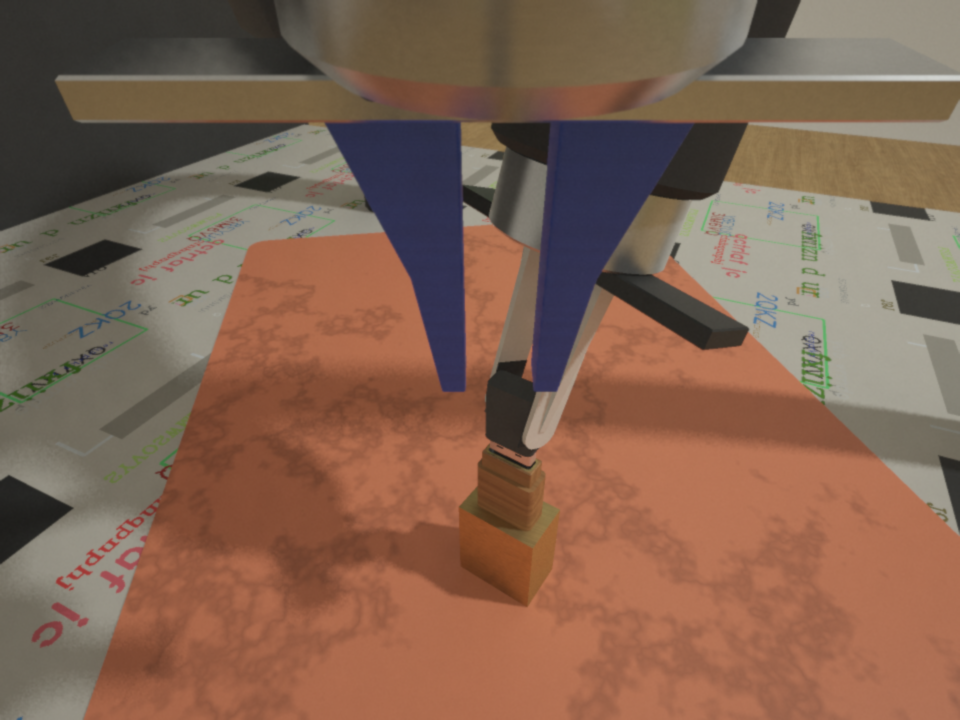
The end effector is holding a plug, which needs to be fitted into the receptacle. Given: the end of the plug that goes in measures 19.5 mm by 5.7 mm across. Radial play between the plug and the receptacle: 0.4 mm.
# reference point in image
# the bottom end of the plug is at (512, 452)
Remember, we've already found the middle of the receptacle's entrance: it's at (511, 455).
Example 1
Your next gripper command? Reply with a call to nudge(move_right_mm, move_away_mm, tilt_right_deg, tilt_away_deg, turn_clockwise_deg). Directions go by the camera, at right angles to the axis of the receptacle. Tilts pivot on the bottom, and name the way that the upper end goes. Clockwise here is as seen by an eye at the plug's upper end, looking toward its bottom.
nudge(-0.1, 0.2, 0, 0, 0)

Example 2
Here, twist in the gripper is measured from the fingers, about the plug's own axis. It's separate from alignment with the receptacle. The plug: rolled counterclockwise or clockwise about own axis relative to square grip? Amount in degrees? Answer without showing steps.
counterclockwise, 24°

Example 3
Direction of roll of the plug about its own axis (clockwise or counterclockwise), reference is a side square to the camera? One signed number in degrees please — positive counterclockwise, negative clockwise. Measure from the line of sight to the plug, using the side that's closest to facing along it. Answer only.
-29
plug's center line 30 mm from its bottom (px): (515, 396)
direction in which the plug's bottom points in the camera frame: [-0.01, 0.81, 0.59]
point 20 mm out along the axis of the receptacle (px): (513, 419)
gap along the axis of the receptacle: 1.8 mm
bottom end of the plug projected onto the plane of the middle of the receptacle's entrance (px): (512, 456)
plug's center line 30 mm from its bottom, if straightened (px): (515, 396)
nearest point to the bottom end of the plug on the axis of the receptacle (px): (512, 452)
